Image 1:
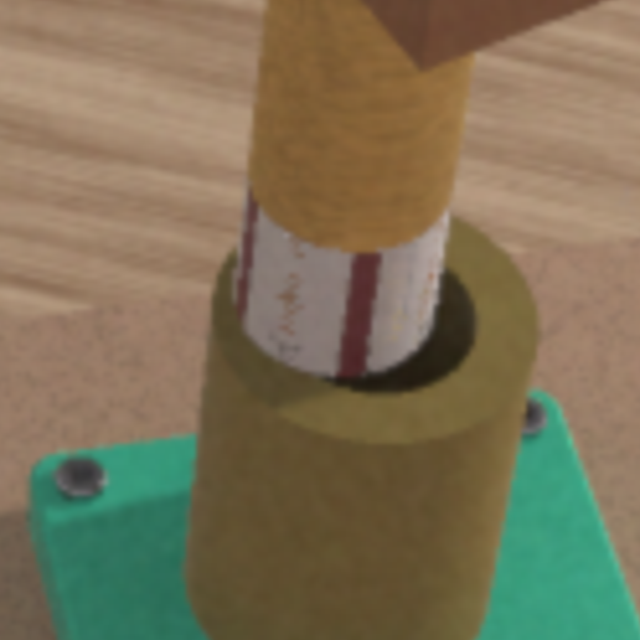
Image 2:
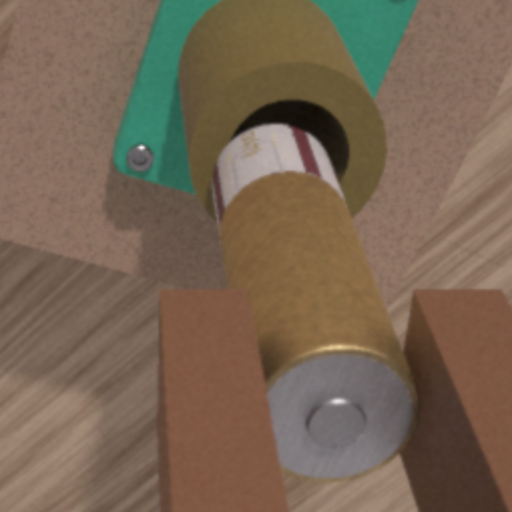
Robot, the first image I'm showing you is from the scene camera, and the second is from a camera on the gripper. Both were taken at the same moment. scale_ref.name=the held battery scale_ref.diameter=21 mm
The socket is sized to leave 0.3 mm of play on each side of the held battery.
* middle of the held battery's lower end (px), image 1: [333, 302]
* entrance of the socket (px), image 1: [375, 316]
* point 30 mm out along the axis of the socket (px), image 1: [404, 118]
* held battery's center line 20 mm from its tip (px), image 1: [351, 171]
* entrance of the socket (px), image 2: [287, 157]
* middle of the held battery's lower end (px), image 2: [271, 180]
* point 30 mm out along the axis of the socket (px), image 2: [312, 237]
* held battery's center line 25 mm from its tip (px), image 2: [289, 246]
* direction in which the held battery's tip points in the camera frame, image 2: [0.00, -0.53, 0.85]
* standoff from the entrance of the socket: 1.3 mm
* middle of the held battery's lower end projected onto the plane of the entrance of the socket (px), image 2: [270, 176]
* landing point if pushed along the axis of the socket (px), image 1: [332, 310]
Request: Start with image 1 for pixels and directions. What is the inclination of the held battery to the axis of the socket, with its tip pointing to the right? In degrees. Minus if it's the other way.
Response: 0
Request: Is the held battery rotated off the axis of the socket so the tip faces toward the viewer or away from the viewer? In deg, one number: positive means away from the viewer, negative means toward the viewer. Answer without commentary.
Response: 0
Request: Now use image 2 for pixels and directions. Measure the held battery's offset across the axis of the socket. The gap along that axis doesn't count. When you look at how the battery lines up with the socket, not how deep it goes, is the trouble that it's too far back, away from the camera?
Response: Yes
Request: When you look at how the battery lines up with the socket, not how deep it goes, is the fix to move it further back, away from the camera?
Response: No
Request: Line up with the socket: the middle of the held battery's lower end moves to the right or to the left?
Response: right
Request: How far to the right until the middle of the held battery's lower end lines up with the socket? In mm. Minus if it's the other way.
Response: 3.8
